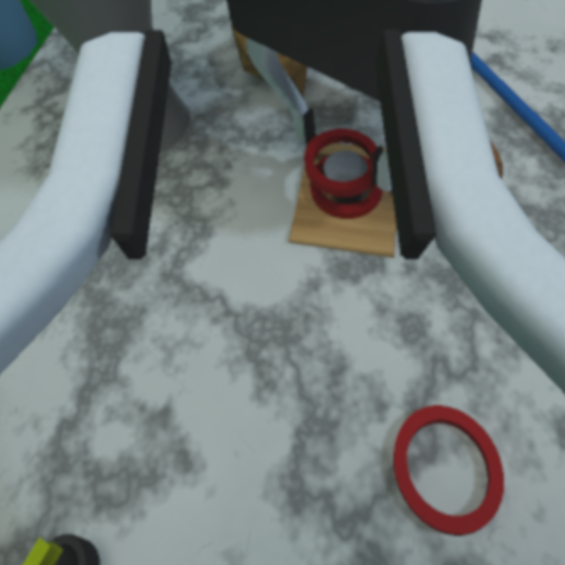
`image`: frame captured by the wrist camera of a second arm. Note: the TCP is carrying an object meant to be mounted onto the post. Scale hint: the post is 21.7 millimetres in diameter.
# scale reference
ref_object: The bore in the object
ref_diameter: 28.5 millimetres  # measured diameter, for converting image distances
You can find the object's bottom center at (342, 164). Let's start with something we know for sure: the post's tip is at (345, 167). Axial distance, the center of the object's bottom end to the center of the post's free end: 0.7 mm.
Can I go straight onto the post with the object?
Yes. It's lined up and straight, so push it straight on.

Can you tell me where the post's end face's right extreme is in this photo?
(367, 167)

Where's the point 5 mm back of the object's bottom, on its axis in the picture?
(342, 158)

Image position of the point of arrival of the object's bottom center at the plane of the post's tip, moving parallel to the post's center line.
(342, 165)
